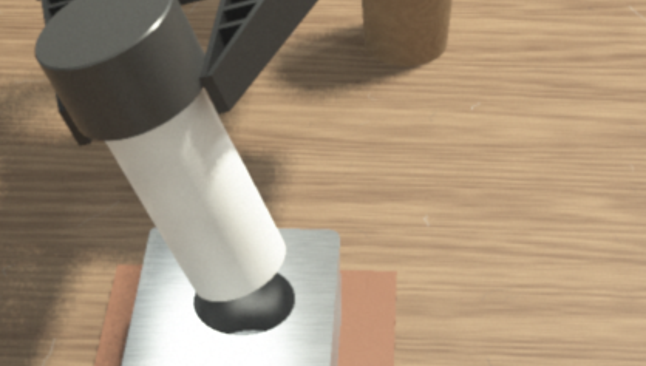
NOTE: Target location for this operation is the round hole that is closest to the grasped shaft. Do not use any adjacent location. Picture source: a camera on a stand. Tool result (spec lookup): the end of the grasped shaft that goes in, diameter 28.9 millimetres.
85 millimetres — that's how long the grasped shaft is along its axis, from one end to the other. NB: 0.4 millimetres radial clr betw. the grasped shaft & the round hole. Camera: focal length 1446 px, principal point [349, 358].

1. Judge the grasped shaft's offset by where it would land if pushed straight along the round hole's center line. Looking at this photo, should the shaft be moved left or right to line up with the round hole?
It should be moved right.
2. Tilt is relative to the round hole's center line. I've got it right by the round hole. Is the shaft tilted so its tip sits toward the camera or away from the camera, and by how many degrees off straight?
Tip toward the camera, 4°
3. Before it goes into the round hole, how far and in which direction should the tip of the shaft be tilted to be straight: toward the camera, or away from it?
4° away from the camera
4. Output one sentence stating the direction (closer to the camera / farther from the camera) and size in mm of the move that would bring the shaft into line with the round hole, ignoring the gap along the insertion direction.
Move it 2.0 mm closer to the camera.
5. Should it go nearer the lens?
Yes
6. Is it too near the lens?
No
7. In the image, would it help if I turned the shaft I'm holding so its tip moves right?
No
